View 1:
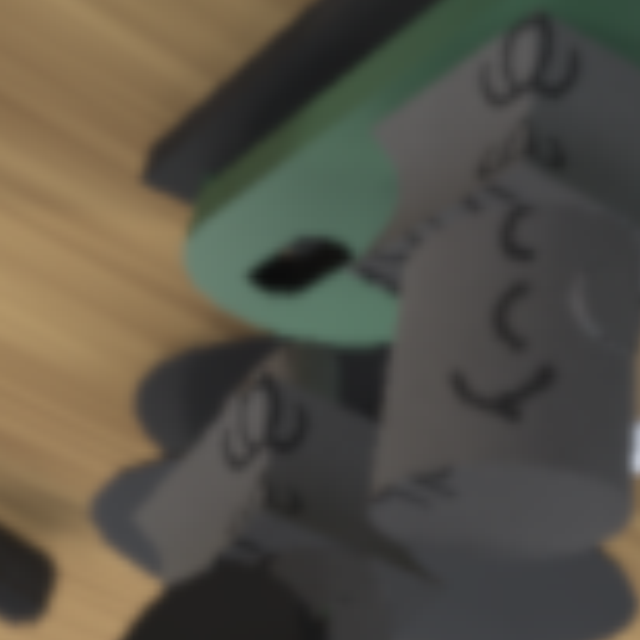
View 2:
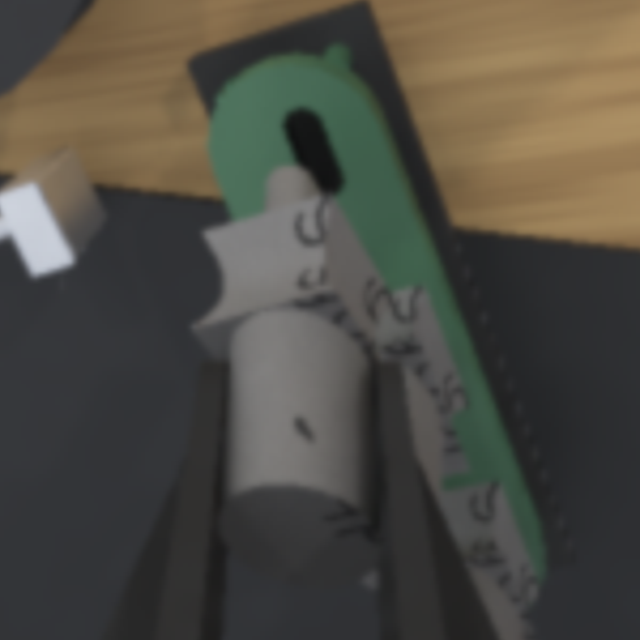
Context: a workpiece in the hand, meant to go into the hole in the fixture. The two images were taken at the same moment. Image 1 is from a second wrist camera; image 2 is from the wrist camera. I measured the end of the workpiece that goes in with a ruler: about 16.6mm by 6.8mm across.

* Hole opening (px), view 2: (313, 153)
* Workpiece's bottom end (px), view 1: (278, 386)
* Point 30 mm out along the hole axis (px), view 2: (278, 244)
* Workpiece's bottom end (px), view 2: (302, 201)
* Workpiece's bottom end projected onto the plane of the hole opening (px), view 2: (317, 160)
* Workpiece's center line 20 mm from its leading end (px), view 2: (301, 313)
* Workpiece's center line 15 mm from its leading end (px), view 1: (278, 504)
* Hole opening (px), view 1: (298, 267)
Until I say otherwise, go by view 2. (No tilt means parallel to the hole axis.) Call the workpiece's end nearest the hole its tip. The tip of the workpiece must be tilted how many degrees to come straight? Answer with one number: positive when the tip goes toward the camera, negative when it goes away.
-16°
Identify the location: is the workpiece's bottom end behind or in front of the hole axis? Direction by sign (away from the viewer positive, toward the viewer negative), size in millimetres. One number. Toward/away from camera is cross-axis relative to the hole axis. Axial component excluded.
+0.9
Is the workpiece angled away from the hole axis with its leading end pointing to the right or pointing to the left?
Left
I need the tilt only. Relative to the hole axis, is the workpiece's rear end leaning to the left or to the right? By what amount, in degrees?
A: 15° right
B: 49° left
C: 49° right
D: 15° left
A
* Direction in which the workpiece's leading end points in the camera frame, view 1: [0.00, -0.55, 0.83]
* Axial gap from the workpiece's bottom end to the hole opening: 14.9 mm
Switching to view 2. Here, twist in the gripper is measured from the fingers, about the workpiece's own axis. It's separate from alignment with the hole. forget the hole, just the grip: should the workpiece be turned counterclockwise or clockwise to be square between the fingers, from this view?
clockwise
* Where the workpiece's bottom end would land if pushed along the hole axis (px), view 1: (303, 262)
